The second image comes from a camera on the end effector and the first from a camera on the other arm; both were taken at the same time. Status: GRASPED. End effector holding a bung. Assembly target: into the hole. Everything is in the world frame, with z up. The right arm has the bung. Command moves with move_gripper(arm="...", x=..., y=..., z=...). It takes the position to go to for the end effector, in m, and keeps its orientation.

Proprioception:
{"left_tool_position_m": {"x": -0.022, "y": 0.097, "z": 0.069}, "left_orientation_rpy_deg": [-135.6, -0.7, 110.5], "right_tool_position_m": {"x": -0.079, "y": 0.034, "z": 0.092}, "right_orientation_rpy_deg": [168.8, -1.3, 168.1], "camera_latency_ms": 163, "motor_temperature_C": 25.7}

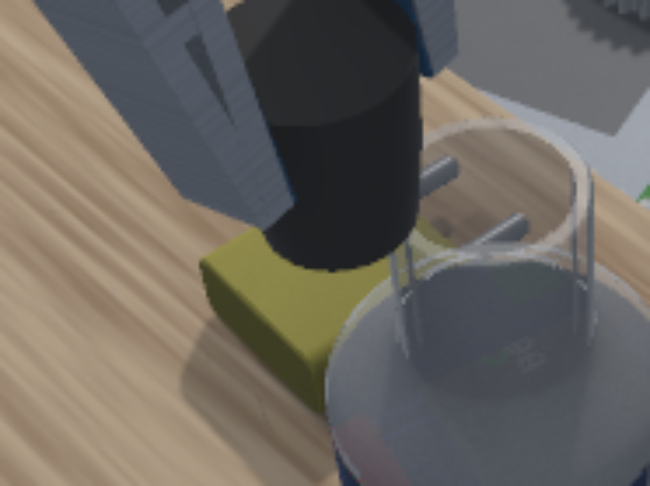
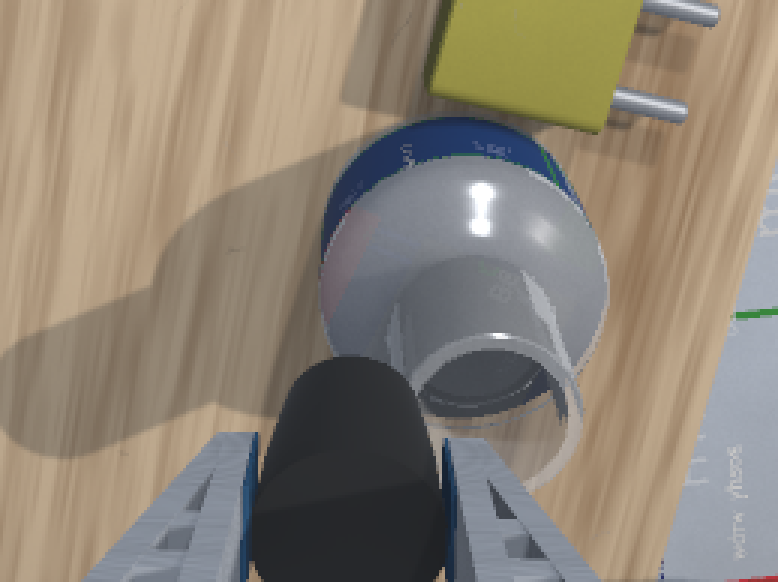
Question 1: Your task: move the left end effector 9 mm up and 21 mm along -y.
move_gripper(arm="left", x=-0.022, y=0.076, z=0.078)

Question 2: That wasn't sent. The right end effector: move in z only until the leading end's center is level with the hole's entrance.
move_gripper(arm="right", x=-0.079, y=0.034, z=0.083)
